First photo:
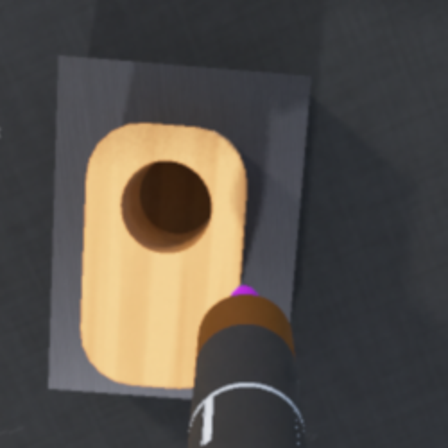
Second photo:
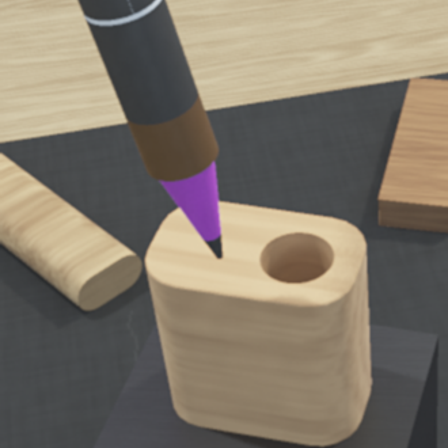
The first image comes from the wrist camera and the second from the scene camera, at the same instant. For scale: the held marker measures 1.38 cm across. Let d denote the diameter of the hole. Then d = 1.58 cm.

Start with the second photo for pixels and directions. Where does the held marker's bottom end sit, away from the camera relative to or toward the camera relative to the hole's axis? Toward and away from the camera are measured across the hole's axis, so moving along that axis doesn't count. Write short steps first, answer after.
Leading end at (220, 257), hole at (297, 257)
Gap along the axis ≈ 11.1 mm
Pushed straight in, it lands at (225, 296)
Its miss has a component of 30.1 px toward the camera
Scale that way ≈ 3.35 px/mm
Offset = 30.1 / 3.35 = 9.0 mm
Answer: Toward
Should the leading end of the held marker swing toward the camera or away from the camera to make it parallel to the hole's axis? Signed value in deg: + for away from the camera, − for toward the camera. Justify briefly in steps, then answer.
If it were straight, the held marker would be seen about 47° from end-on
It's seen about 51° from end-on
Its tail end leans 51 - 47 = 4° away from the camera, so its leading end points toward the camera
Answer: +4
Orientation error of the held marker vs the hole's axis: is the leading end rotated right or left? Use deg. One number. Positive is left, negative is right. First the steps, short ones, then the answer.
Leading end at (220, 257)
50 mm back along its center line: (139, 46)
If it were straight, that would be at (189, 47)
The difference has a component of 50.1 px left
At about 5.88 px/mm, that's 50.1 / 5.88 = 8.5 mm
Its tail end leans asin(8.5 / 50) = 10° that way, so its leading end points right
Answer: -10
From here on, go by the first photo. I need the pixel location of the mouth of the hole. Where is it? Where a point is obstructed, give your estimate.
(166, 207)
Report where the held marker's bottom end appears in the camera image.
(243, 286)
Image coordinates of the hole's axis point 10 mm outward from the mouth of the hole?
(162, 211)
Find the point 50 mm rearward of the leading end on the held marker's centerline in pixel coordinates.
(246, 406)
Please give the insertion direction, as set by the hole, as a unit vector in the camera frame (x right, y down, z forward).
[-0.01, -0.27, 0.96]
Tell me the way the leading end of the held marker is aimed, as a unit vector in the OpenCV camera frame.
[-0.01, -0.44, 0.90]
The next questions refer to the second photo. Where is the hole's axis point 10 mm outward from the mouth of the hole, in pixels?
(293, 222)
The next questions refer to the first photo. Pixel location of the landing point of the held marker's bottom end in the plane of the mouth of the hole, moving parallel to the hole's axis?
(243, 278)
